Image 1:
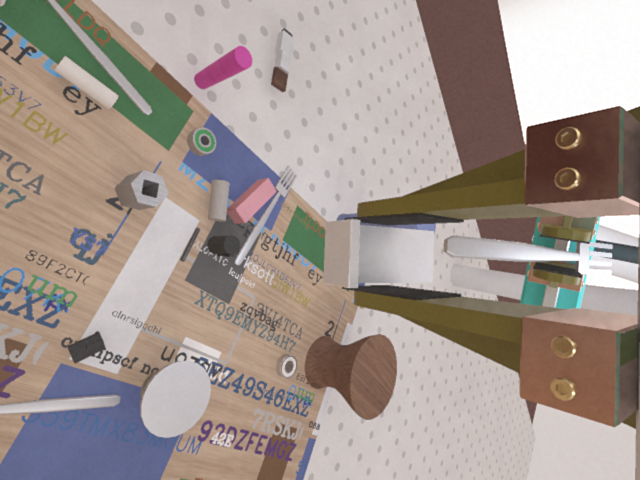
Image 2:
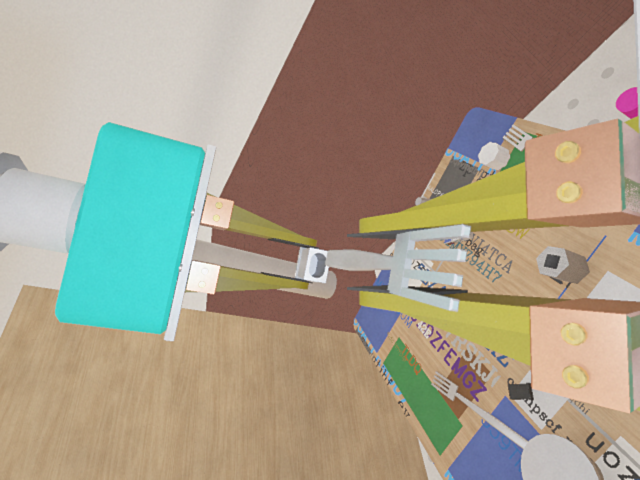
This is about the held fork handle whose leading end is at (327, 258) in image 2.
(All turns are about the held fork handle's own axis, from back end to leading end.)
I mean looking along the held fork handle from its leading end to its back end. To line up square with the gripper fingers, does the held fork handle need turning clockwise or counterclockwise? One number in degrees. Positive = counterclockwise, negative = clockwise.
-10
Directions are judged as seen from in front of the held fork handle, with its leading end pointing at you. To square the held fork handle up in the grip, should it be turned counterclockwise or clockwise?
Clockwise
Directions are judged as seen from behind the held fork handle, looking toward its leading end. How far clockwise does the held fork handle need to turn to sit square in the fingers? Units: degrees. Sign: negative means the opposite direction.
-10
